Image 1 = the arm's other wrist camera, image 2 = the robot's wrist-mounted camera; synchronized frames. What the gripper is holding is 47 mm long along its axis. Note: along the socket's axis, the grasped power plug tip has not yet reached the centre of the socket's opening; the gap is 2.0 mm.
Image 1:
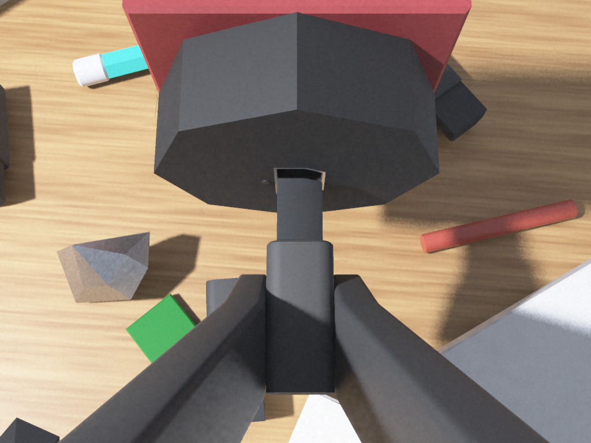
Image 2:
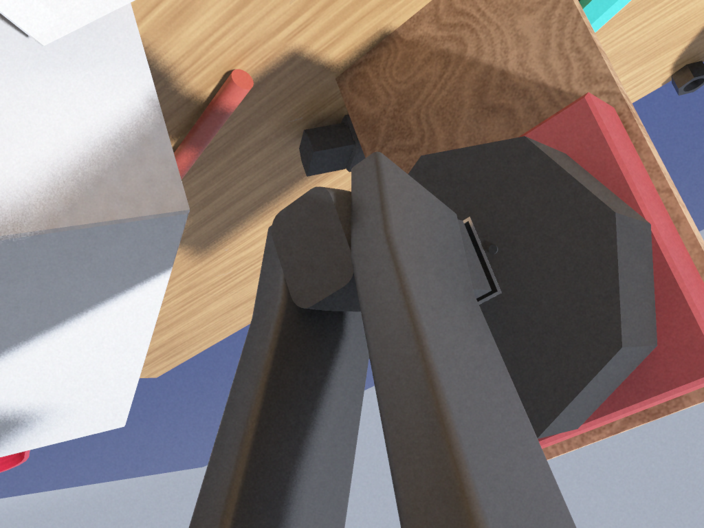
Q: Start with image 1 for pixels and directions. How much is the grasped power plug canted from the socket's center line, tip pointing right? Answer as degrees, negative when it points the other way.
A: 0
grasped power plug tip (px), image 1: [299, 189]
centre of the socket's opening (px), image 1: [299, 181]
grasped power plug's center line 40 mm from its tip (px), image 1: [300, 359]
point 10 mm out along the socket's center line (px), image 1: [299, 221]
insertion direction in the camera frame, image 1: [0.00, -0.96, 0.28]
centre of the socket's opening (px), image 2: [463, 266]
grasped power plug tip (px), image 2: [458, 266]
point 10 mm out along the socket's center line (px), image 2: [438, 263]
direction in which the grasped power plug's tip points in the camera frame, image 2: [0.62, 0.07, 0.78]
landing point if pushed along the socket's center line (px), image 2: [463, 266]
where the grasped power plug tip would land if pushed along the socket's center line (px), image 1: [299, 181]
